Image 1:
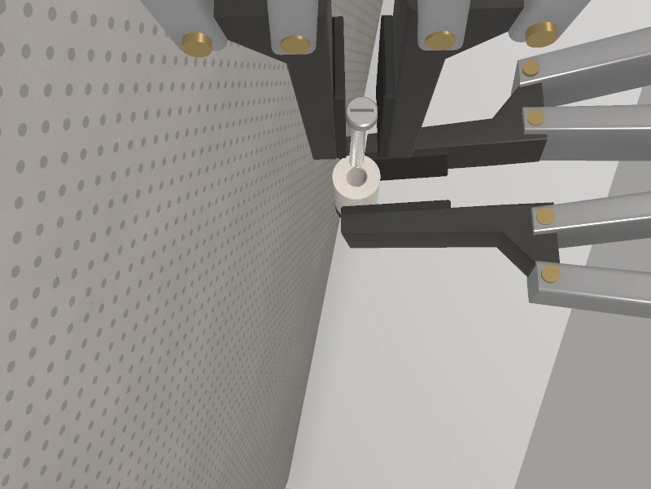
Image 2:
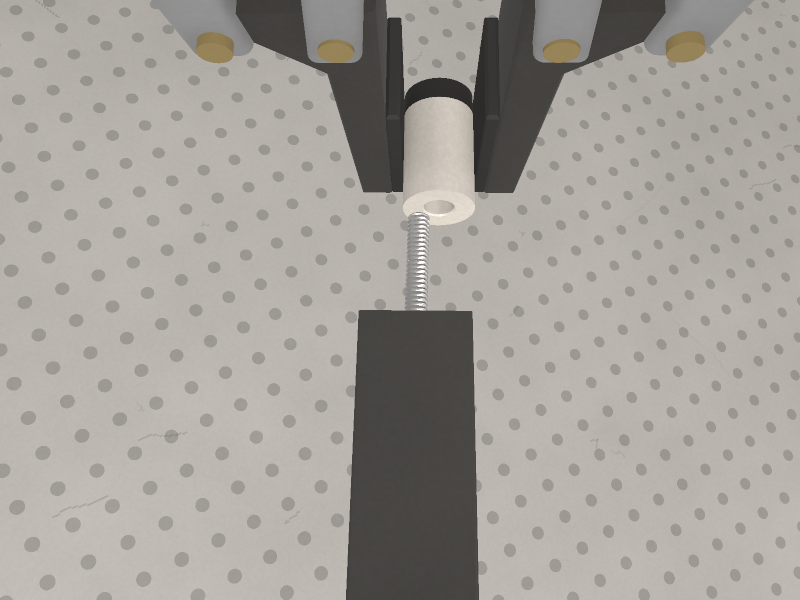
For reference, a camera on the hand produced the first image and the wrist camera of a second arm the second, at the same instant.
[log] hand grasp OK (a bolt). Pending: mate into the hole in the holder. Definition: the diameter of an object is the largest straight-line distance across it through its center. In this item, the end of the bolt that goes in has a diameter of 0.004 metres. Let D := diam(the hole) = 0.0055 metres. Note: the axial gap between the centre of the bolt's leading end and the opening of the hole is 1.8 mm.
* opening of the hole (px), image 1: (356,176)
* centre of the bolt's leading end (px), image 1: (356,161)
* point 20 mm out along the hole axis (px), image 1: (356,147)
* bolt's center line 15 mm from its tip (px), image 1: (358,138)
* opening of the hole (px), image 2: (438,208)
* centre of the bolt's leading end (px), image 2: (418,217)
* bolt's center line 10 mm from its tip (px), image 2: (417,266)
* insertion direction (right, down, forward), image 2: [0.02, -0.92, 0.38]
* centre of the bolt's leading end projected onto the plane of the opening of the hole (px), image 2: (418,208)
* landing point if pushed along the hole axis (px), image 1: (356,164)
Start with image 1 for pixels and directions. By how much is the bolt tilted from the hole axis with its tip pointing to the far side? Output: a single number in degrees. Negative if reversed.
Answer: -1
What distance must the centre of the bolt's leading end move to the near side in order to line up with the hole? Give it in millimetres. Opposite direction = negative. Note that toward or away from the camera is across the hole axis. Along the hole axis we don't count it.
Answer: 3.6
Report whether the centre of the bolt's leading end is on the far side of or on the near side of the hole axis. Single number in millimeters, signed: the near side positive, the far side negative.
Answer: -3.6
